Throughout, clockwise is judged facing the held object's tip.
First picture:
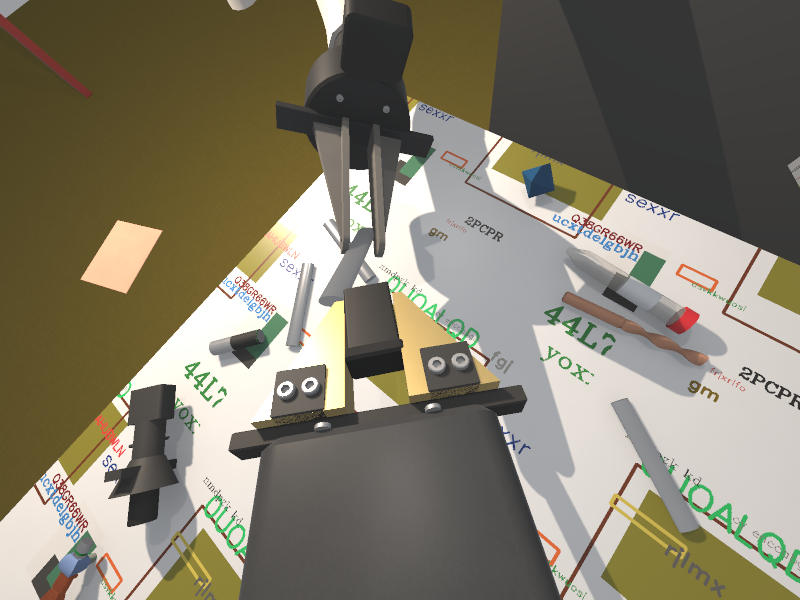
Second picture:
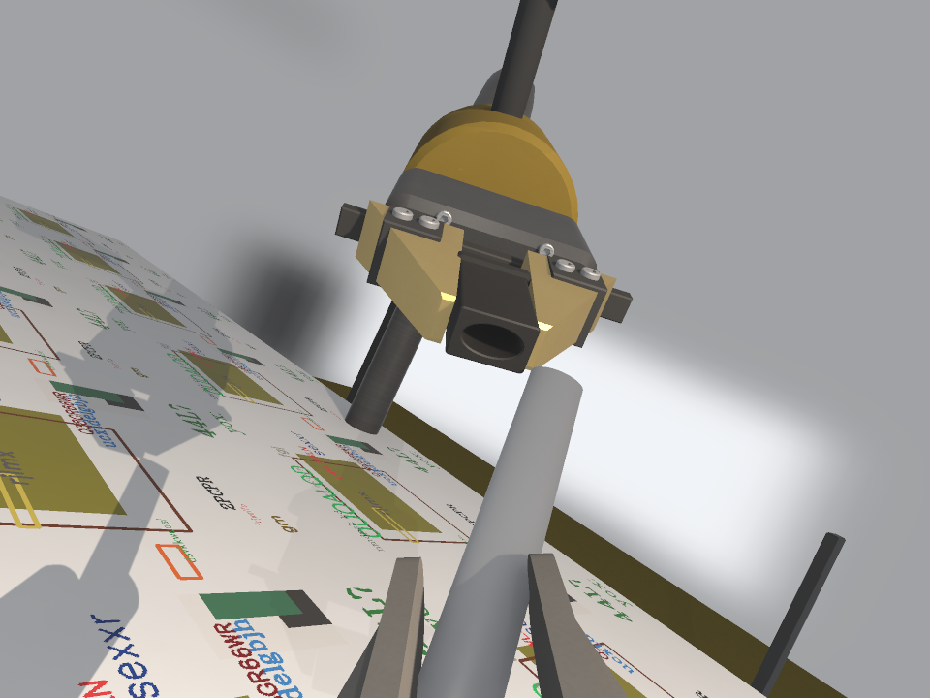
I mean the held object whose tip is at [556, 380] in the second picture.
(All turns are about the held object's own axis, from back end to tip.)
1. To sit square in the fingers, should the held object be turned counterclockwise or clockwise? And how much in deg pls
18° clockwise
